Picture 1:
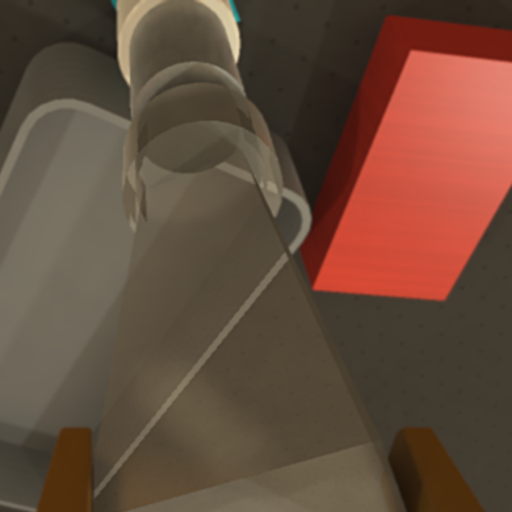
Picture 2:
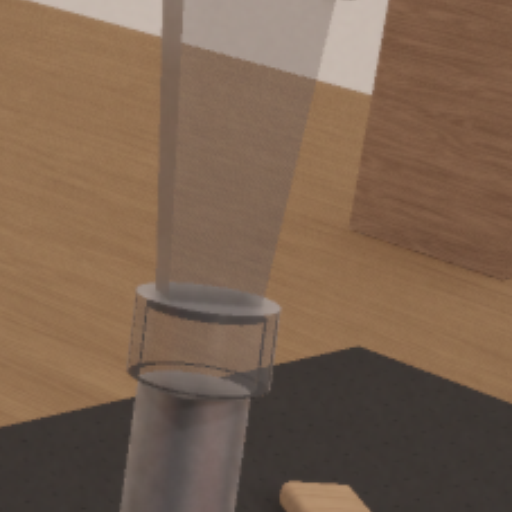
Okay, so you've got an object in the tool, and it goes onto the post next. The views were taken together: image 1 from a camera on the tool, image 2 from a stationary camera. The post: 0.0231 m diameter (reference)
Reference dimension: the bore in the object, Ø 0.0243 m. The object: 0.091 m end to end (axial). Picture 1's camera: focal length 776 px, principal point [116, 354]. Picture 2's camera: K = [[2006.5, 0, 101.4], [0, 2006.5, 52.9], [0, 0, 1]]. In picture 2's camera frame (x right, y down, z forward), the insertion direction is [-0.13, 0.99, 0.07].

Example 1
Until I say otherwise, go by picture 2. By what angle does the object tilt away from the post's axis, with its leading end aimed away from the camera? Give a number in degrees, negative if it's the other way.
0

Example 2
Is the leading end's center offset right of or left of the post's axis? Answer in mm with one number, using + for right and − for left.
1

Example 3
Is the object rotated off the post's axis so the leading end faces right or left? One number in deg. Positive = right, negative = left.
0

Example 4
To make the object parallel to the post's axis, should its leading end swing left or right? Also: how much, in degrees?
0°

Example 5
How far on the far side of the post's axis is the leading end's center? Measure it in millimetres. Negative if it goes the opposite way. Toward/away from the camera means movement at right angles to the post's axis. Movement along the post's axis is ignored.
-6
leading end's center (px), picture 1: [196, 154]
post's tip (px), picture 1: [190, 120]
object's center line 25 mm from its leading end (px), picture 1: [206, 220]
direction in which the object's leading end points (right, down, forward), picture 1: [0.01, -0.66, 0.75]
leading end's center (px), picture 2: [197, 379]
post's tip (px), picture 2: [194, 386]
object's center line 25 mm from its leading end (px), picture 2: [213, 257]
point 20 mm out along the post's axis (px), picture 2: [207, 289]
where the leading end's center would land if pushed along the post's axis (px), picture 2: [195, 393]
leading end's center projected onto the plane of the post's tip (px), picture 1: [195, 147]
